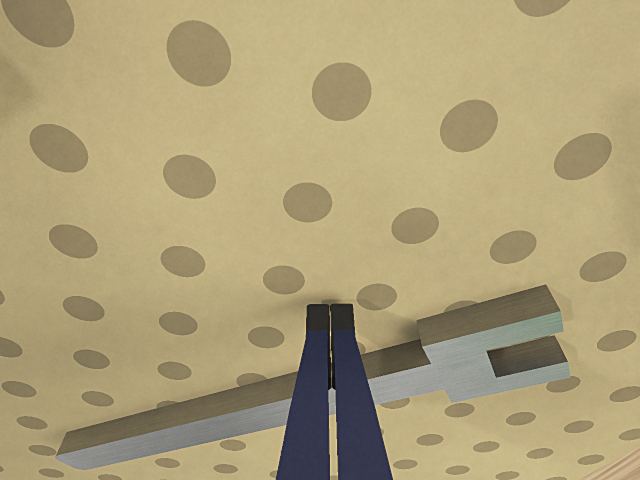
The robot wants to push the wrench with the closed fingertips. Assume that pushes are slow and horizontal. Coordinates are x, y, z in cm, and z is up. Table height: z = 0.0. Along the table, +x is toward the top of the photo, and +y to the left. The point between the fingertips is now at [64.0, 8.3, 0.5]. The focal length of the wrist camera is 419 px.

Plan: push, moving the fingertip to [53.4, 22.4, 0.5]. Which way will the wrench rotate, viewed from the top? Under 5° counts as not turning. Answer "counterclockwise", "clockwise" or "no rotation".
no rotation

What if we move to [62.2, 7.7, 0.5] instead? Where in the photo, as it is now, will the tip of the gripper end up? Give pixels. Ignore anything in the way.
[346, 342]

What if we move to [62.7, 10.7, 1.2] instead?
[257, 351]

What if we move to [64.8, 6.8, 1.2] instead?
[380, 312]
